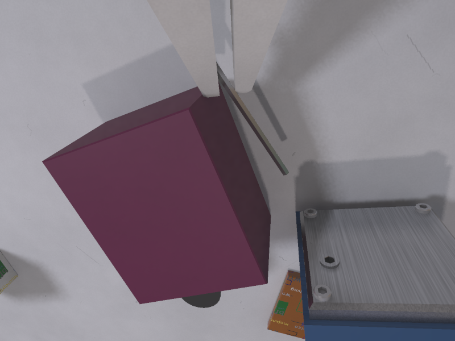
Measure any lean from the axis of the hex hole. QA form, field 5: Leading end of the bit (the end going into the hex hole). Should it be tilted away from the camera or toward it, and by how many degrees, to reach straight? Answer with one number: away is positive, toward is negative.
-12°

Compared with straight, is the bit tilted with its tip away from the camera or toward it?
It's tilted with its tip away from the camera.

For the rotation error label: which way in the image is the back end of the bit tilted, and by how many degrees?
Left, 22°

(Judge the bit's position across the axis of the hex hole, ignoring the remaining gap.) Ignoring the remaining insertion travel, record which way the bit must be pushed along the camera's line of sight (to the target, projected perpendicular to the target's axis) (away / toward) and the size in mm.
Toward, 26 mm

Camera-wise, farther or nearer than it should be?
Farther

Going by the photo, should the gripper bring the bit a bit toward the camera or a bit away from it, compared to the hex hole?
A bit toward the camera, 26 mm.

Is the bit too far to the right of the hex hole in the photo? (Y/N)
N

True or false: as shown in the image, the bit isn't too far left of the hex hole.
False

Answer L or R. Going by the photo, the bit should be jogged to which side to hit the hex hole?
R
